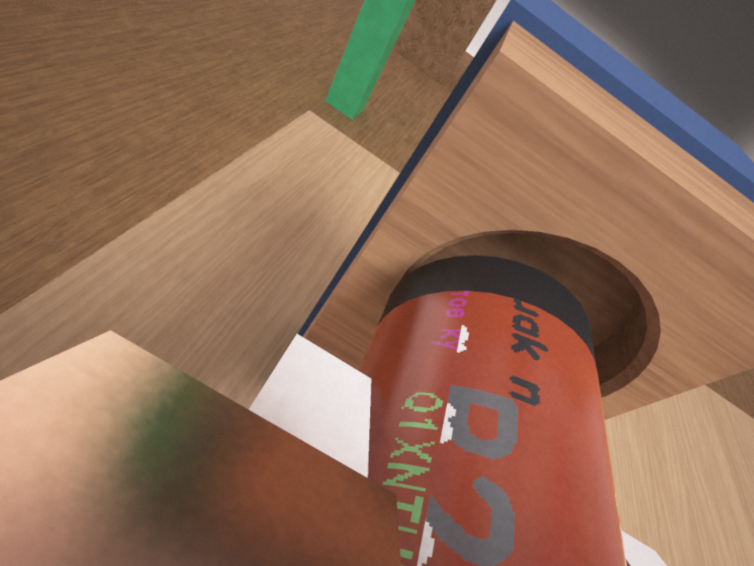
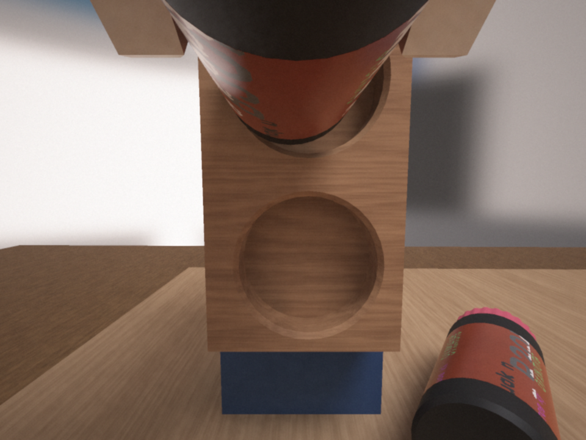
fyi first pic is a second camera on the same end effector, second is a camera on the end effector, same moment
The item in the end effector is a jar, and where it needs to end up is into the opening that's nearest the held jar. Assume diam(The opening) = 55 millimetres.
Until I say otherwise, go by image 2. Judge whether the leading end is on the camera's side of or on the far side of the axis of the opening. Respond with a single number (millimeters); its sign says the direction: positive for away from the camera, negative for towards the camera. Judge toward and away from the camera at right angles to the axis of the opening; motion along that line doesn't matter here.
-3

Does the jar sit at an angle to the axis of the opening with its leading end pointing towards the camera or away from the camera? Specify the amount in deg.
towards, 1 deg

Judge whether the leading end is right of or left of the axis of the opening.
left

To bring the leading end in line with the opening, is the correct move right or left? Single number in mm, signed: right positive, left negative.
7
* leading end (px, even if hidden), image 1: (480, 329)
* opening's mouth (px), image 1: (509, 334)
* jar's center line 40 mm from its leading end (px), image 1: (456, 504)
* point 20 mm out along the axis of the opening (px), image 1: (502, 406)
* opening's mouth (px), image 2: (309, 75)
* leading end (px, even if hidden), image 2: (290, 80)
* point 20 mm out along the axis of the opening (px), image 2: (313, 49)
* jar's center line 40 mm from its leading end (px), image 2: (292, 11)
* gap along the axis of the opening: 2 mm
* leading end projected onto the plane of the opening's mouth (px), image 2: (290, 81)
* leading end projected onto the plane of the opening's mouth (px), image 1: (481, 324)

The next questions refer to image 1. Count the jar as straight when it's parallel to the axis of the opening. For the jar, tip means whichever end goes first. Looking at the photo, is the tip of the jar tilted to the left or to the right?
To the left.

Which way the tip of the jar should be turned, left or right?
It should be turned to the right.
